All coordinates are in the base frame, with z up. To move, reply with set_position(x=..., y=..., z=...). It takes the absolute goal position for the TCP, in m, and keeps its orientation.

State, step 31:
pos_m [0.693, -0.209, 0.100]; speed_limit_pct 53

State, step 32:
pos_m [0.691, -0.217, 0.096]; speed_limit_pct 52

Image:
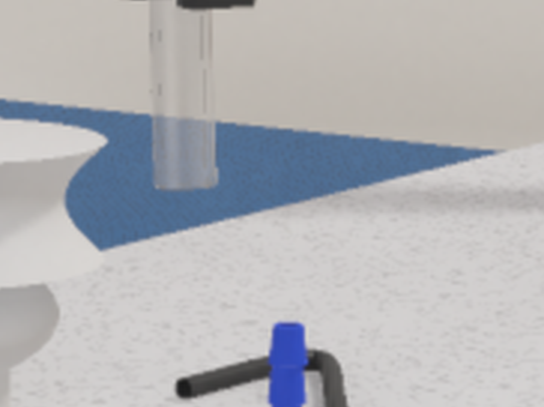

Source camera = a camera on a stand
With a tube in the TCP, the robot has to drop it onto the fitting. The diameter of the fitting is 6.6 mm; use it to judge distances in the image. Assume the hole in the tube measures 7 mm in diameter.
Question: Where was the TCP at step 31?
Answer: [0.693, -0.209, 0.100]
